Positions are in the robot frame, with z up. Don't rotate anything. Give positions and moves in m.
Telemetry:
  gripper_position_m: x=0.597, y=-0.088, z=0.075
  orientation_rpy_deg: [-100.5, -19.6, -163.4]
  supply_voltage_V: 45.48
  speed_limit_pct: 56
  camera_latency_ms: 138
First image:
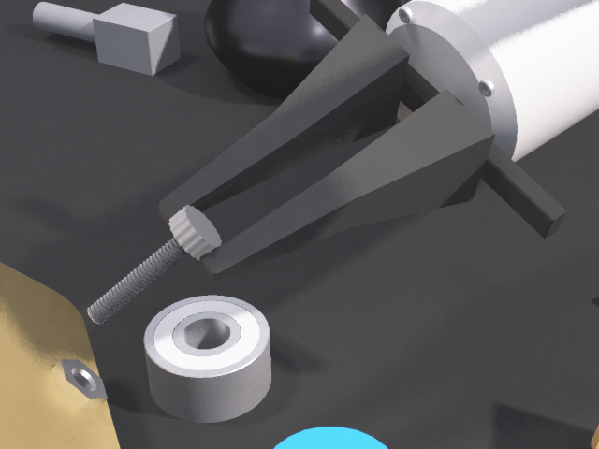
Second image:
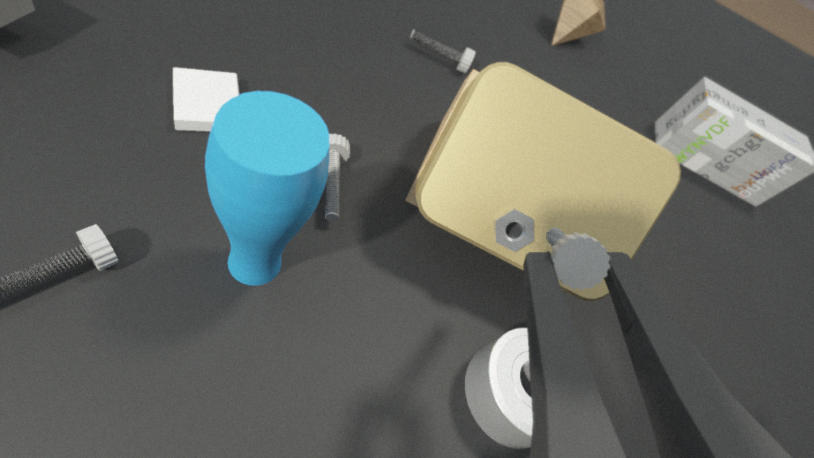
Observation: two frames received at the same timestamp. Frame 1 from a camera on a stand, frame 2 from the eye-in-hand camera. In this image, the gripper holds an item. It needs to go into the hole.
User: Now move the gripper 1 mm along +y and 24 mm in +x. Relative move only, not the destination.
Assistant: x=0.024, y=0.001, z=0.000
